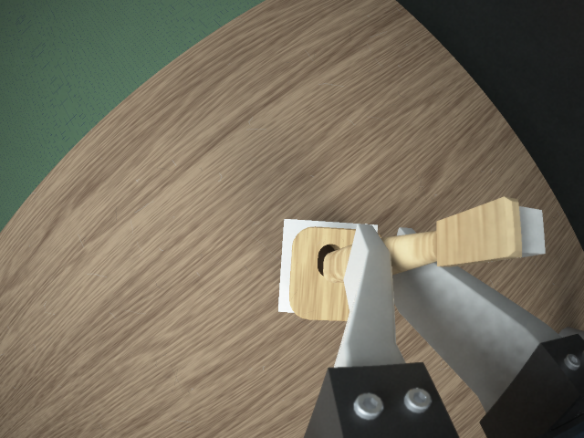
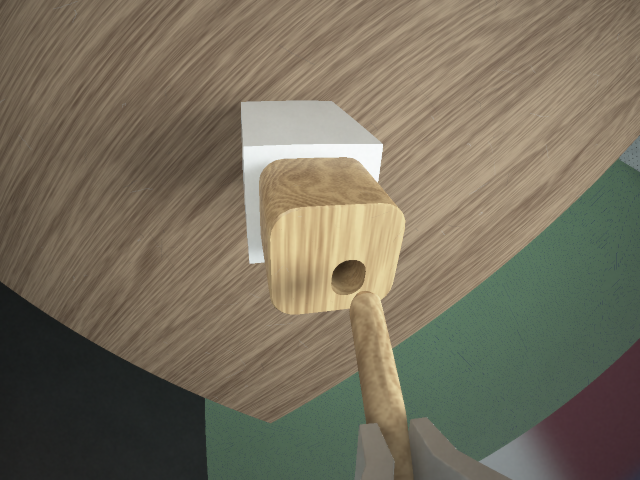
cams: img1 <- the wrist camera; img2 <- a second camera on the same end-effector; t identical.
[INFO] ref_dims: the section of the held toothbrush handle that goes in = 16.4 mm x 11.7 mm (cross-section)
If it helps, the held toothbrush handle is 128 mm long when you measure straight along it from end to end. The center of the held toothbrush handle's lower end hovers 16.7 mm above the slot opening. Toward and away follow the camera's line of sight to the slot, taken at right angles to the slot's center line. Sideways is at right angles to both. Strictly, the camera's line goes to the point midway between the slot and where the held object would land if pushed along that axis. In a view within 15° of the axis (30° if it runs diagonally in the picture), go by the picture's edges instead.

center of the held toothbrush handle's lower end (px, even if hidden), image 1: [332, 267]
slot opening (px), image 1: [330, 261]
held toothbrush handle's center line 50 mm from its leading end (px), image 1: [365, 260]
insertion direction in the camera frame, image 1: [-0.01, 0.08, 1.00]
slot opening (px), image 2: [348, 278]
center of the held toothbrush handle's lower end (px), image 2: [363, 298]
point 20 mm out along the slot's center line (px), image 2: [362, 309]
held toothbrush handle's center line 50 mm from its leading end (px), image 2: [385, 416]
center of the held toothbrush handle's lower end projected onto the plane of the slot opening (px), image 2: [351, 273]
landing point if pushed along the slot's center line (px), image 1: [328, 265]

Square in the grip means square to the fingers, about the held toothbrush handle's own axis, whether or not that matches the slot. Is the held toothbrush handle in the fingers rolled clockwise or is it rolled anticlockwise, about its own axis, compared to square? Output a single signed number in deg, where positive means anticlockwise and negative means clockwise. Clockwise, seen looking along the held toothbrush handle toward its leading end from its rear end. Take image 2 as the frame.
0

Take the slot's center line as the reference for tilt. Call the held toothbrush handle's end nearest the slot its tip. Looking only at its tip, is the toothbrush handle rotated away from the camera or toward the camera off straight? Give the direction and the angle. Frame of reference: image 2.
Toward the camera, 4°

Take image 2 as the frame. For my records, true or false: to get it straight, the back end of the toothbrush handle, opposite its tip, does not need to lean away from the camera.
True

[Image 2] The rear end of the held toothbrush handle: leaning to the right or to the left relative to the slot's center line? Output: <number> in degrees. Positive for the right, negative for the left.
-10

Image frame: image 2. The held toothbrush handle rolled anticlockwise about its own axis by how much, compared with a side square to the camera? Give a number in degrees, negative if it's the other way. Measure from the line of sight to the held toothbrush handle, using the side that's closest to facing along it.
-16

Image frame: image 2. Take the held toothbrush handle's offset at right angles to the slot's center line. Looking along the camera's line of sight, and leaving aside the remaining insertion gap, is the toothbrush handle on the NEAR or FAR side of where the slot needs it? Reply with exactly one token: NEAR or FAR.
NEAR

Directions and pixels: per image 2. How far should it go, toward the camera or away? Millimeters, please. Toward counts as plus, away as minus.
-2.0 mm

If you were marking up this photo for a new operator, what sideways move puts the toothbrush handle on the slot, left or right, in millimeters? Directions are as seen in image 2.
Left, 2.1 mm

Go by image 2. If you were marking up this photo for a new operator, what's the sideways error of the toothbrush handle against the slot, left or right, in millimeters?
Right, 2.1 mm

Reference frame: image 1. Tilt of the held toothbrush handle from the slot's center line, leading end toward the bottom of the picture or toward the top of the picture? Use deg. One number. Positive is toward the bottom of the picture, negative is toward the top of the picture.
+7

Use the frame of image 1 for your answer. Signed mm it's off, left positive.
1.2 mm

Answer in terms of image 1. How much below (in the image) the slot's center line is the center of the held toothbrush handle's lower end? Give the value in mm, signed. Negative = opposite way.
+2.6

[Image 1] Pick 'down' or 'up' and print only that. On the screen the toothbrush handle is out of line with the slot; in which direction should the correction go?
up
